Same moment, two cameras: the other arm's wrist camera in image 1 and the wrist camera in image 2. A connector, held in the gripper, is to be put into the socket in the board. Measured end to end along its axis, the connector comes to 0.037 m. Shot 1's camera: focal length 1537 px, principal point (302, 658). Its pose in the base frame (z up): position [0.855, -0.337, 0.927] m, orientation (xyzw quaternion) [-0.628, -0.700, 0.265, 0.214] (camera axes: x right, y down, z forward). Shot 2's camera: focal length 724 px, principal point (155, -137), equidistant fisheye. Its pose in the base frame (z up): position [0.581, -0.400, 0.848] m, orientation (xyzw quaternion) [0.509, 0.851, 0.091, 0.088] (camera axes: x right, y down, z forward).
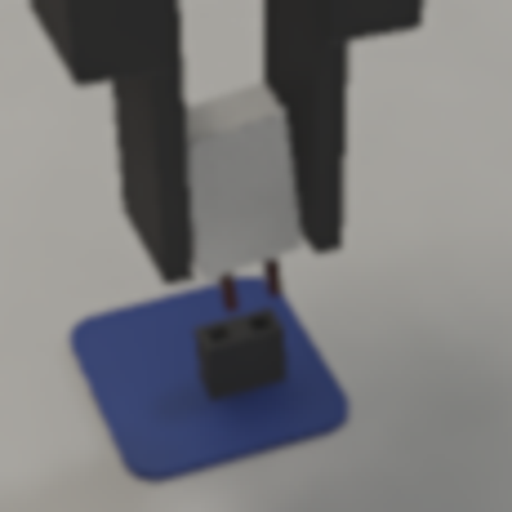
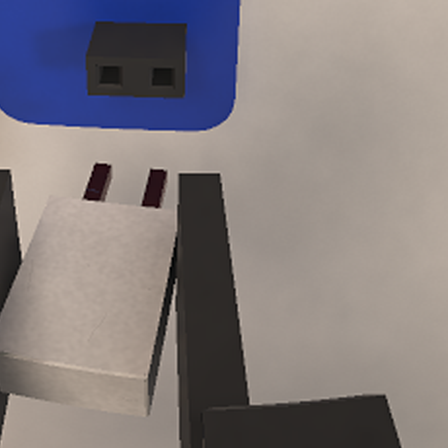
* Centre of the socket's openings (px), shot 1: (239, 328)
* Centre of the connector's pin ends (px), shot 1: (253, 299)
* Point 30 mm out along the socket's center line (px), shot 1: (227, 181)
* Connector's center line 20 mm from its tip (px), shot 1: (236, 204)
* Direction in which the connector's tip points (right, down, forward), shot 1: [0.10, 0.57, 0.82]
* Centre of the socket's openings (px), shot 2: (135, 77)
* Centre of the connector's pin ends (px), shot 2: (131, 172)
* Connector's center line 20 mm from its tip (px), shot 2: (101, 276)
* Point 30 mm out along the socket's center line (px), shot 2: (114, 206)
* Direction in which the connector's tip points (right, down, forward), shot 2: [0.15, -0.30, 0.94]
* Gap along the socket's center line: 12.3 mm
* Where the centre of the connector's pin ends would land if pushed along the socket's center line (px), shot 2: (137, 125)
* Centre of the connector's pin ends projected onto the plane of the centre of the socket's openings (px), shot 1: (257, 356)
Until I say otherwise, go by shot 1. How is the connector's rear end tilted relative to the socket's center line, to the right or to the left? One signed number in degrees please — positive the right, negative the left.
-4.4
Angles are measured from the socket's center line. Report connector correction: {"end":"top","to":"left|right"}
{"end":"top","to":"right"}
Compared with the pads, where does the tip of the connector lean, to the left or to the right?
Right
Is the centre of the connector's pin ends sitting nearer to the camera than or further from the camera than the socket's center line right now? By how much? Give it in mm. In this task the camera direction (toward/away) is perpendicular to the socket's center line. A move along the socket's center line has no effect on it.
8.4 mm nearer
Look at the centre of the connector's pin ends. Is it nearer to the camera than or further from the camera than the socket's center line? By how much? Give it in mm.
8.4 mm nearer
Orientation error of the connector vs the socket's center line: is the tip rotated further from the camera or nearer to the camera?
Further
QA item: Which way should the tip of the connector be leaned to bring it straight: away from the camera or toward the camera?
The tip should be leaned 4.8° toward the camera.
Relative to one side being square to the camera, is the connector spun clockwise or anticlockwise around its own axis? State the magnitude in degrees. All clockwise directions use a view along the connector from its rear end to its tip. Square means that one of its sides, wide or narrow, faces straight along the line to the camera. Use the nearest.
Can't tell exactly from this view: somewhere between 0.0 deg and 29.0 deg anticlockwise. A closer look or another angle would help.
